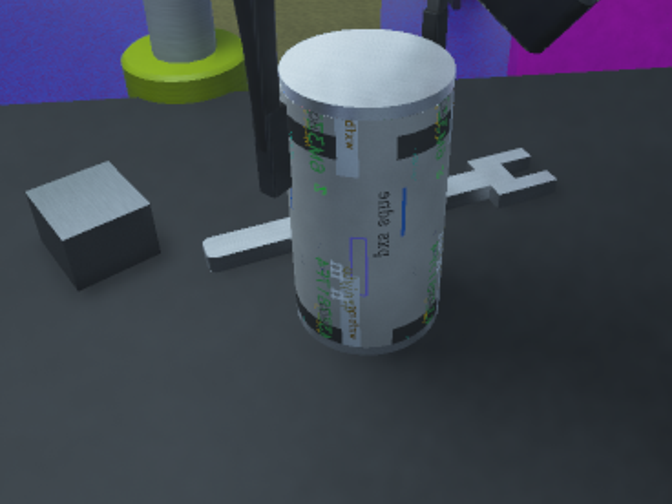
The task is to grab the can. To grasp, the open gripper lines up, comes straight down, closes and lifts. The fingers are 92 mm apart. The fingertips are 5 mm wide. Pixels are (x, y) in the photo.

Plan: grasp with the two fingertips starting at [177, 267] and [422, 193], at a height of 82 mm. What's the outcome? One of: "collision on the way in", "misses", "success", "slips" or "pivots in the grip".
collision on the way in
